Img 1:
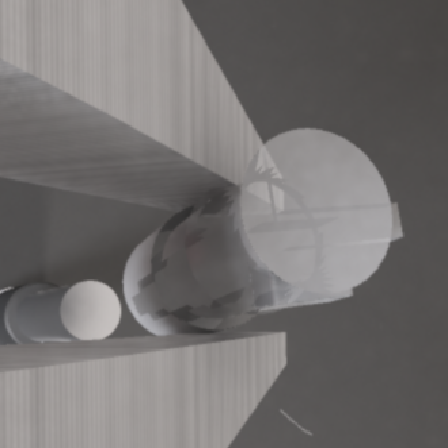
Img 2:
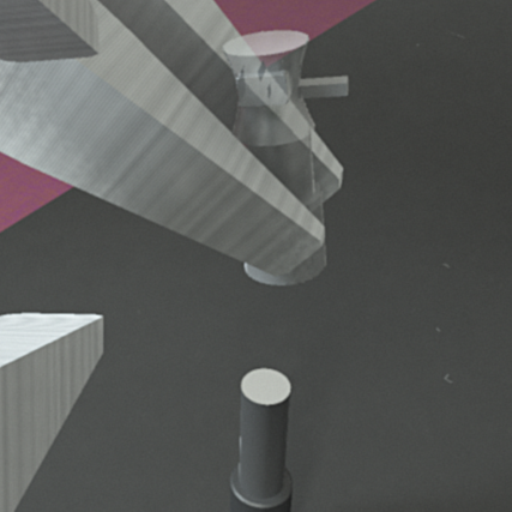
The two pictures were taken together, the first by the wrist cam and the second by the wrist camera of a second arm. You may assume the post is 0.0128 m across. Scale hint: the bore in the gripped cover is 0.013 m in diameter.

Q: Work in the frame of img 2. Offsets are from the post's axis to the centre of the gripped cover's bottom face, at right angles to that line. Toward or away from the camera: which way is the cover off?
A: Away from the camera

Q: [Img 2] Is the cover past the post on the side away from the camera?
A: Yes

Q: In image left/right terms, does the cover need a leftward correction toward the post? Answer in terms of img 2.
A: Yes

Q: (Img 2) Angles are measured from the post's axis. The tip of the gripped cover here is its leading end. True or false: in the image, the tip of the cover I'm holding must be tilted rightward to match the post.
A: False

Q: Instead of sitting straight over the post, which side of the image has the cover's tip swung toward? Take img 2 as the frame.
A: Right

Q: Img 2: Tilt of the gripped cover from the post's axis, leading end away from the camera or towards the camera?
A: towards

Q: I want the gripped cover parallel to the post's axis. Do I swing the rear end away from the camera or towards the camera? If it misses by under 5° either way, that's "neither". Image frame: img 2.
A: towards
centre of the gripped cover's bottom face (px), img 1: (179,285)
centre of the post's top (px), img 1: (91,310)
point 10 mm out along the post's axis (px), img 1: (107,308)
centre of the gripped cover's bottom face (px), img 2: (285,264)
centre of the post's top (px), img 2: (265,386)
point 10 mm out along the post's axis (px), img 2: (267,358)
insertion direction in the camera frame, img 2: [0.05, 0.83, 0.55]
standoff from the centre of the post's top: 38 mm
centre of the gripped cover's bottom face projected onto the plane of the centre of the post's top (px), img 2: (278,380)
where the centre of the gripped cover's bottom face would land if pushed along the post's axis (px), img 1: (103,297)

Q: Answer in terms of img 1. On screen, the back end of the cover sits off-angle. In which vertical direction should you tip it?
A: Down

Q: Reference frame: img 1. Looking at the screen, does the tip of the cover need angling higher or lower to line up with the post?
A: Higher

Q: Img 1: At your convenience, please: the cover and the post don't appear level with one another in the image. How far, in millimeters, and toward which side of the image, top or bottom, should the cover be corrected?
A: Toward the bottom, 3 mm

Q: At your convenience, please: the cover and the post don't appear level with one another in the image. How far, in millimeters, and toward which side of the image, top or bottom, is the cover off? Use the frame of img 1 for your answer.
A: Toward the top, 3 mm
